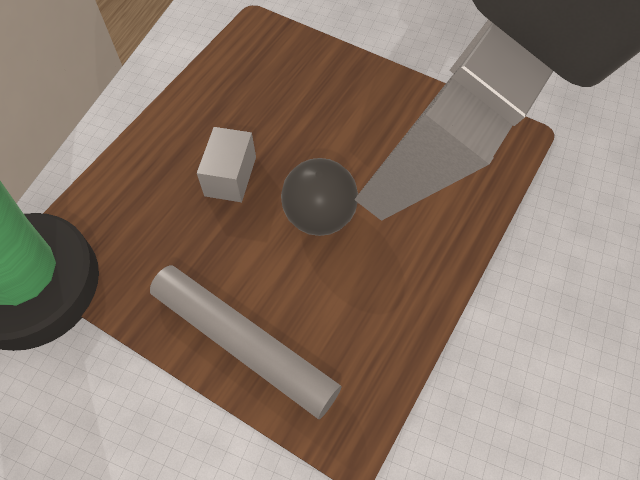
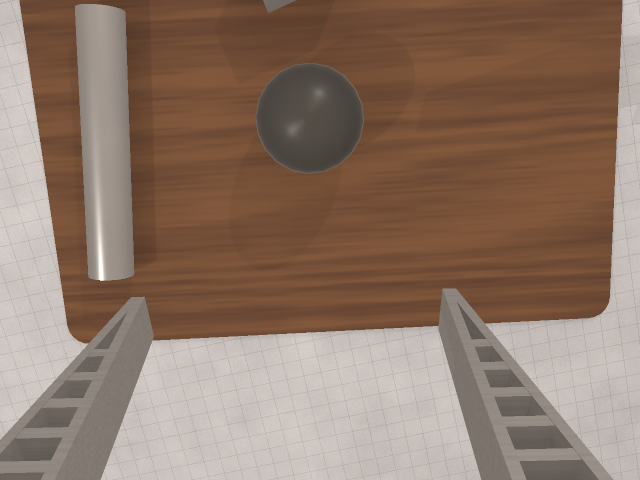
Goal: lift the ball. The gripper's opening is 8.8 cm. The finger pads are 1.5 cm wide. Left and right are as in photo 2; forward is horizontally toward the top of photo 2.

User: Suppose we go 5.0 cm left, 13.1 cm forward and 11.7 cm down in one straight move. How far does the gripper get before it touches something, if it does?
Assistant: About 16.3 cm
